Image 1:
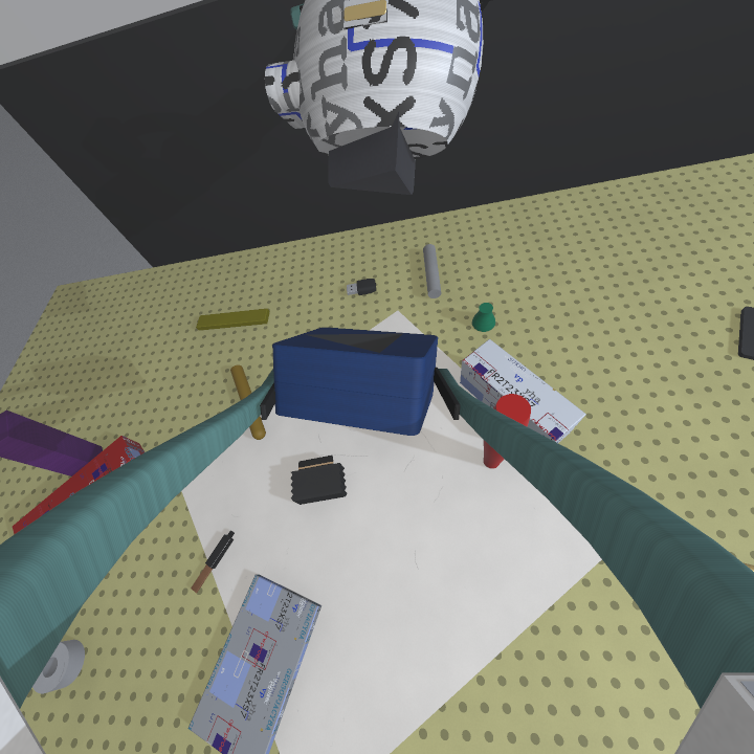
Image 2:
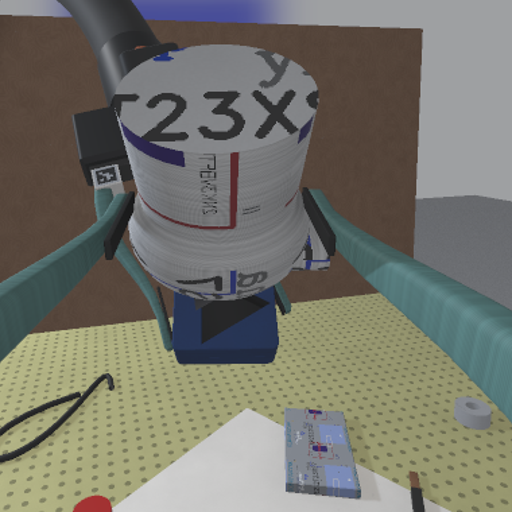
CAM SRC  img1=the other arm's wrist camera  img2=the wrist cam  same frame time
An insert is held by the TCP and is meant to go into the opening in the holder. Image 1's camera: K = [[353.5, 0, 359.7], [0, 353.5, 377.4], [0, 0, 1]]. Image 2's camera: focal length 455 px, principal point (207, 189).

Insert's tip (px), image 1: (378, 185)
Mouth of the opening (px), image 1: (362, 339)
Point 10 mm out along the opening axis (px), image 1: (363, 310)
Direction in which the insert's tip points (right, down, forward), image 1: [-0.03, 0.97, 0.26]
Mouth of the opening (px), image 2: (224, 303)
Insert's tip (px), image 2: (219, 271)
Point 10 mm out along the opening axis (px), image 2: (224, 295)
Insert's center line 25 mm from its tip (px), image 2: (219, 240)
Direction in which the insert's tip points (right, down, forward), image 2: [0.03, 0.57, 0.82]
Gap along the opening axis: 50.6 mm
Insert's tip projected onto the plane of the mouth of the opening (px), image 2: (221, 319)
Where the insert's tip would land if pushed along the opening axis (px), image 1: (373, 336)

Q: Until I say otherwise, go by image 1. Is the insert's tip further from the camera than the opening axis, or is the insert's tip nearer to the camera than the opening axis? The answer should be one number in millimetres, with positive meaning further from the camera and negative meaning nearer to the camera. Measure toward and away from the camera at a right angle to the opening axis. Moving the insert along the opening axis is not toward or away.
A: 7.1

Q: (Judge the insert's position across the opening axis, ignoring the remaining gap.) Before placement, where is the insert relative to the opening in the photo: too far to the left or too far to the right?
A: It's too far to the right.

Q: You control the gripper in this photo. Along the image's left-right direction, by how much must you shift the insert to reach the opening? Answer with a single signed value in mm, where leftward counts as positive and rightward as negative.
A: +3.8 mm
